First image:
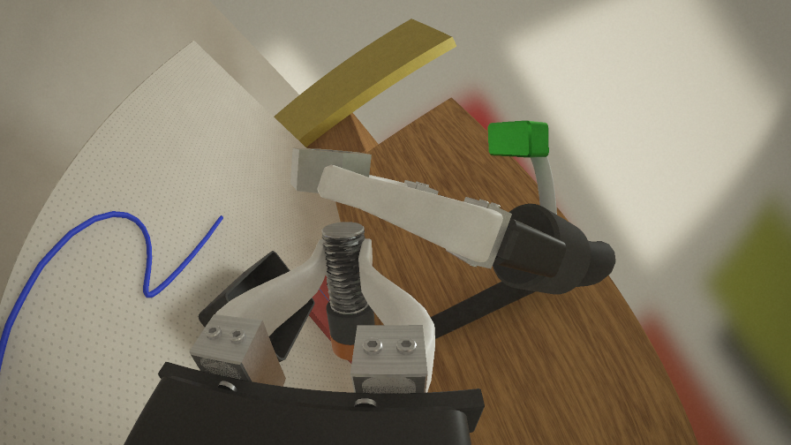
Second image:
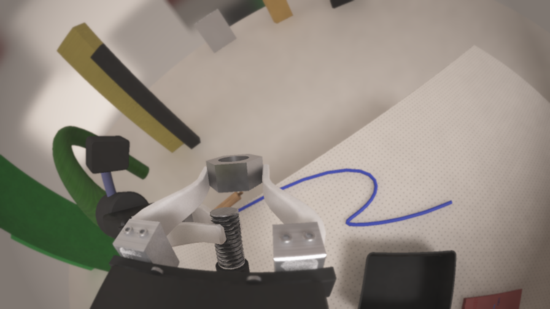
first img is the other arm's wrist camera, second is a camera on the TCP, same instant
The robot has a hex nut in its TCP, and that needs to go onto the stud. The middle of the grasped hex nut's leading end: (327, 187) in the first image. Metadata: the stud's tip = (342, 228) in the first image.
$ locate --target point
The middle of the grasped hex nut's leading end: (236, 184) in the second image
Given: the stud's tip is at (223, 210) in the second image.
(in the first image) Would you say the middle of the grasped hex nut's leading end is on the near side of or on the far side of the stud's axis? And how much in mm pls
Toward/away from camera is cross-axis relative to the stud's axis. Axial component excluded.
8.5 mm to the far side

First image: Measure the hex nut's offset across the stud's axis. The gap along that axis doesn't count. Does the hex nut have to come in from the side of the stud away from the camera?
Yes

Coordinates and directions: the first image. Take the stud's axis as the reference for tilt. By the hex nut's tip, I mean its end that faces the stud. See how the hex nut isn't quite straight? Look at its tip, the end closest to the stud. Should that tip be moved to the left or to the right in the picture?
Right
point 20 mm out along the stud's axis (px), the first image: (339, 183)
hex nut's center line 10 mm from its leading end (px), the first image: (329, 166)
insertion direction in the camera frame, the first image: [0.01, 0.95, 0.31]
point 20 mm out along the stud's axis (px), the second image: (220, 181)
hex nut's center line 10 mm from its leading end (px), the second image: (234, 169)
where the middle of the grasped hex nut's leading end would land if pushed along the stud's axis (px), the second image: (238, 208)
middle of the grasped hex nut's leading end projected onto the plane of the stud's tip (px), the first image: (330, 223)

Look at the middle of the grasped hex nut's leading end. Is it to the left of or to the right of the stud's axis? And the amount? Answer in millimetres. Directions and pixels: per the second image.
10.0 mm right
